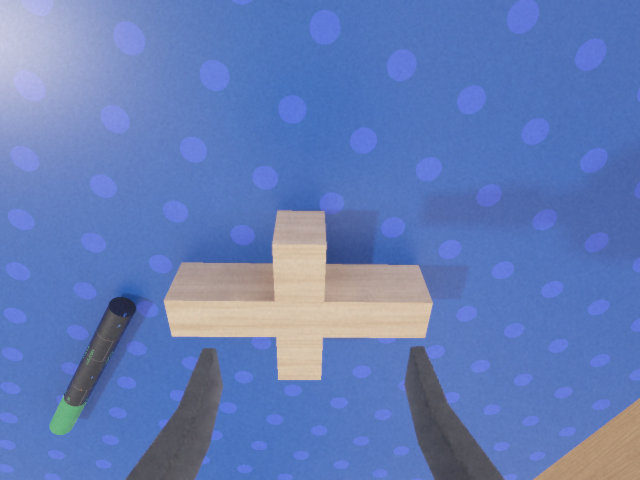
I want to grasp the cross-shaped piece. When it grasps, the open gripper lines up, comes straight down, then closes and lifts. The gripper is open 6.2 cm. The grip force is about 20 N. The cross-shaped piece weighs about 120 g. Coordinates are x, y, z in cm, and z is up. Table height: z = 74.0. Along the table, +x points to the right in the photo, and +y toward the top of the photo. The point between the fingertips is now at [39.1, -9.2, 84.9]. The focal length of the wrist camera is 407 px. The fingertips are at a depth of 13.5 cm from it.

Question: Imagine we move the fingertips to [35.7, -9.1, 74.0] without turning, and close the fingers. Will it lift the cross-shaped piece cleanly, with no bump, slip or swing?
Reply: No.

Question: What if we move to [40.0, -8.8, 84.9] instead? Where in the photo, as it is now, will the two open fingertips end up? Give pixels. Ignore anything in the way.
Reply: [243, 360] and [433, 358]

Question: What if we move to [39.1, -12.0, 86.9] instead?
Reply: [219, 476] and [409, 473]
